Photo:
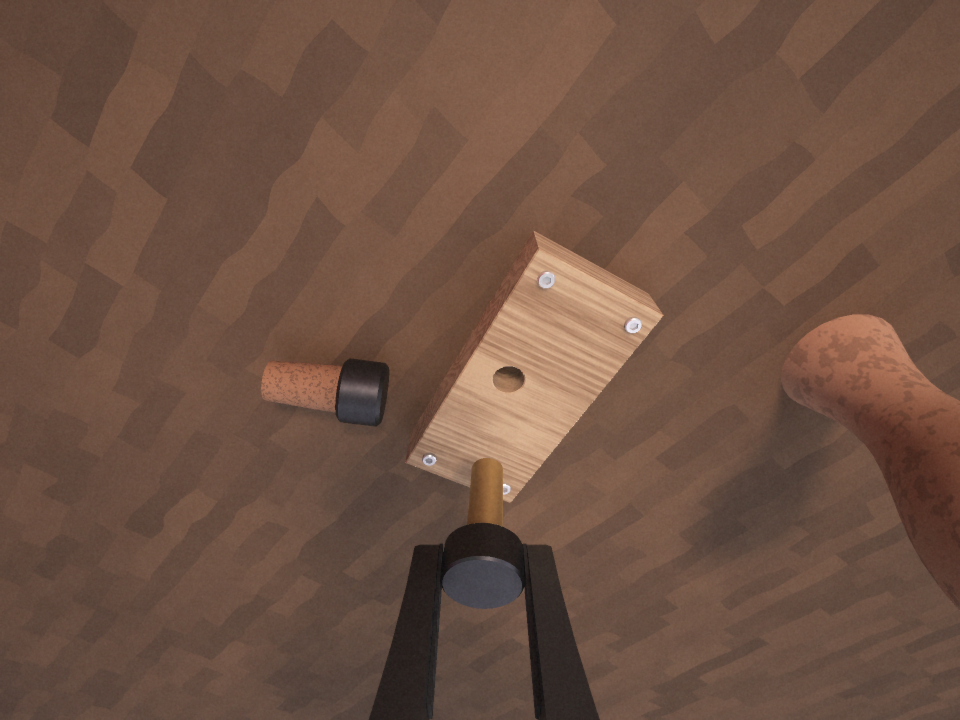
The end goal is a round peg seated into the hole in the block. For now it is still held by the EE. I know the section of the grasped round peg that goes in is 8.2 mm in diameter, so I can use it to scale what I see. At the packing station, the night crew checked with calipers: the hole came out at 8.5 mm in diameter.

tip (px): [487, 469]
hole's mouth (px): [508, 380]
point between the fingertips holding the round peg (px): [482, 550]
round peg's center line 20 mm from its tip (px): [484, 533]
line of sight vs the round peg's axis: 44°
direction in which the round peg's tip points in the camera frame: [0.04, -0.53, 0.85]
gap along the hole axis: 16 mm
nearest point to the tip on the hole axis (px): [511, 417]
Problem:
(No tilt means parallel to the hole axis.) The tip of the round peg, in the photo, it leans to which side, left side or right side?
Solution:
right
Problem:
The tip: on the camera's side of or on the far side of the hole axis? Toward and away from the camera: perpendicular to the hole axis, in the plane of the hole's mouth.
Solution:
far side
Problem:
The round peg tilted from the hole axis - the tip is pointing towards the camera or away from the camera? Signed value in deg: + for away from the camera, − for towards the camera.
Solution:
0
